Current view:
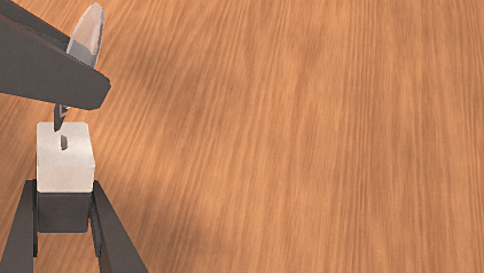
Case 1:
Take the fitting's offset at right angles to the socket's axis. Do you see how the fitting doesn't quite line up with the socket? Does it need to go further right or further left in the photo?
It needs to go further right.
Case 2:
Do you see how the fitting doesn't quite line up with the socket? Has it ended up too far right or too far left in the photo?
It's ended up too far left.
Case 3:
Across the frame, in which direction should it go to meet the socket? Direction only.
right
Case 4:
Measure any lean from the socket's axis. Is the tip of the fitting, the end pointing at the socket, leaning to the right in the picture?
No
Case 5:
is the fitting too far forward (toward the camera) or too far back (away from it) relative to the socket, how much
too far forward, 18.4 mm
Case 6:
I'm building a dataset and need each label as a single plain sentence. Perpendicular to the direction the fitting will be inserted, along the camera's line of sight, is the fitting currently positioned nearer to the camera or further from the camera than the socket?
It is positioned nearer to the camera.
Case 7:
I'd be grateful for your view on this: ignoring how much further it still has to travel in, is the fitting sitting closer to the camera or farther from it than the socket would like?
closer
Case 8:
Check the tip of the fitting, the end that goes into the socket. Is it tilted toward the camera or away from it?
Away from it
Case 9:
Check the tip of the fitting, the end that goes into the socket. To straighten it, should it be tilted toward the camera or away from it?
Toward the camera
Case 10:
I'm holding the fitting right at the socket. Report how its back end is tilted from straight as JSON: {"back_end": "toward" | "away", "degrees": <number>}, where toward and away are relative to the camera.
{"back_end": "toward", "degrees": 15}
